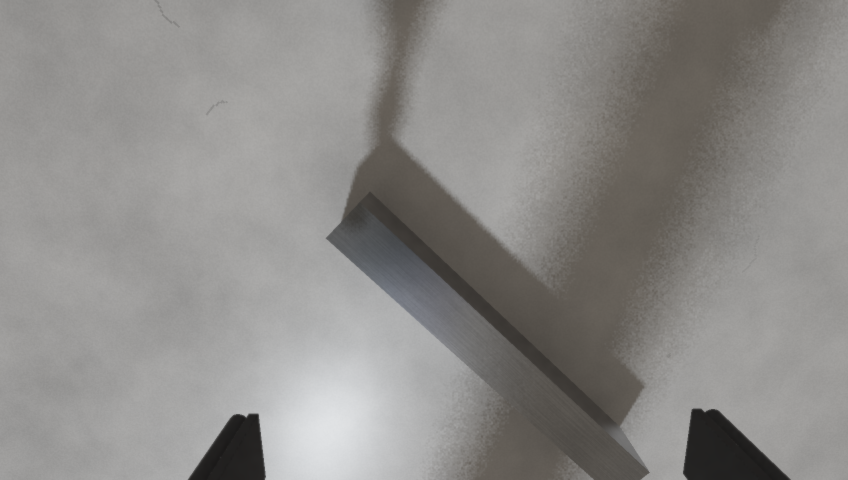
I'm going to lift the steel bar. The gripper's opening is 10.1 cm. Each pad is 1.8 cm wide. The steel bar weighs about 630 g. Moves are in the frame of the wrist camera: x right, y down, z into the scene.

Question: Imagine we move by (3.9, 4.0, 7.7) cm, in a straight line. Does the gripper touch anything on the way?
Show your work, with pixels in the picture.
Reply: Path of the gripper's tip: (473, 443) to (549, 454)
Height above the table: 9.0 cm to 2.4 cm
Nothing is in the way.
Answer: No
